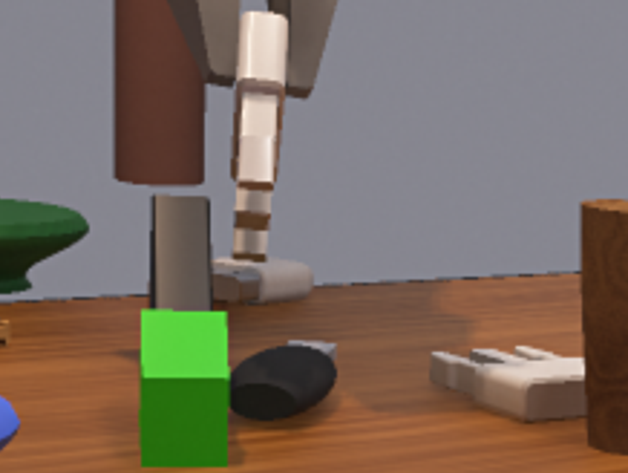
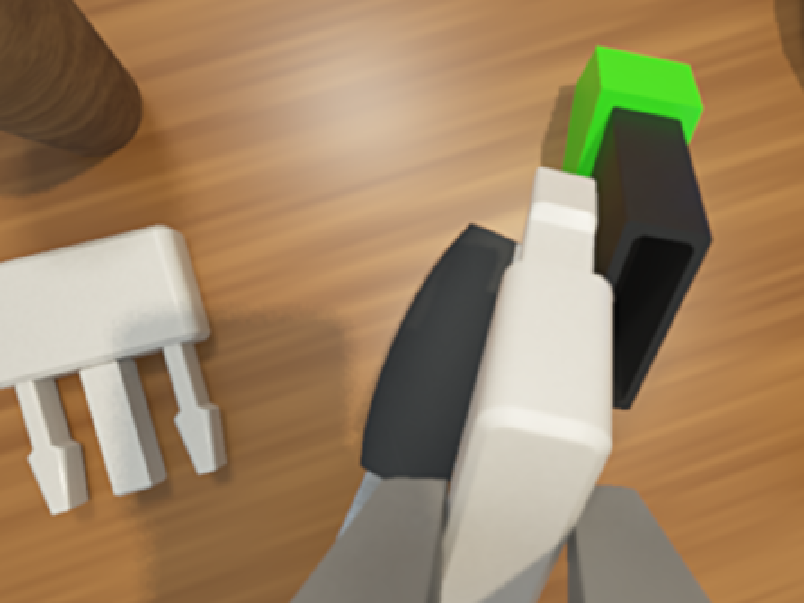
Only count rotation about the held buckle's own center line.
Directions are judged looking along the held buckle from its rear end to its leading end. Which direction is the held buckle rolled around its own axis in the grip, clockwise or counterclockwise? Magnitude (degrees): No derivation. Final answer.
clockwise, 10°
